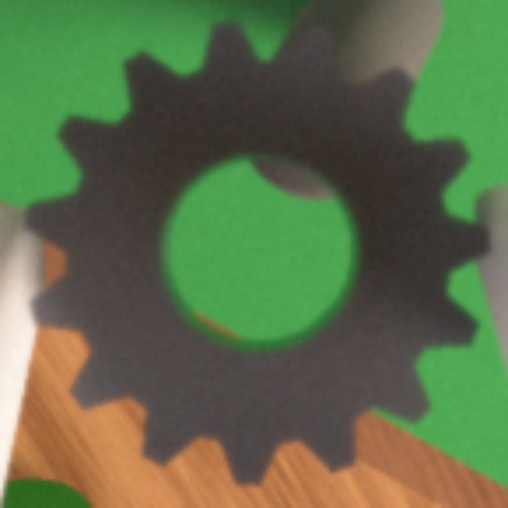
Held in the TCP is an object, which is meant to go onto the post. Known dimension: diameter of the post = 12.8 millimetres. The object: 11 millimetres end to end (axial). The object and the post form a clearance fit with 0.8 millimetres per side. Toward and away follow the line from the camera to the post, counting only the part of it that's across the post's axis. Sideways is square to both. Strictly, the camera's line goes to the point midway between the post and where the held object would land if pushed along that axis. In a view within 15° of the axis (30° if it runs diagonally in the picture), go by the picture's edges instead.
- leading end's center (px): (260, 249)
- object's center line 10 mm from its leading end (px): (260, 252)
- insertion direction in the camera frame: [0.19, -0.48, 0.86]
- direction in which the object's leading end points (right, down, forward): [-0.10, 0.01, 1.00]
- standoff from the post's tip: 13.6 mm
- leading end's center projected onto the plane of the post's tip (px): (304, 170)
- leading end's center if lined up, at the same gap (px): (259, 221)

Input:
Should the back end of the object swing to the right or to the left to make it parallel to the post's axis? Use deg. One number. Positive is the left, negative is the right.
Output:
0

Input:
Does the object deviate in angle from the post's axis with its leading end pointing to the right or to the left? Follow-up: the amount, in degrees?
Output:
0 deg

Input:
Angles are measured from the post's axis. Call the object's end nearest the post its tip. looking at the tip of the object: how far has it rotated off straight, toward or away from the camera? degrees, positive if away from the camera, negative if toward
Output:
+34°

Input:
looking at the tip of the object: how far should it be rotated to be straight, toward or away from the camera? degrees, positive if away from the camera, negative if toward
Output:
-34°

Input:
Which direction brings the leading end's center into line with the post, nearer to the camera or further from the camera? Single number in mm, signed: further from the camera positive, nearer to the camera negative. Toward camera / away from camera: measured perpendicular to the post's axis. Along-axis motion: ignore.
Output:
-2.3
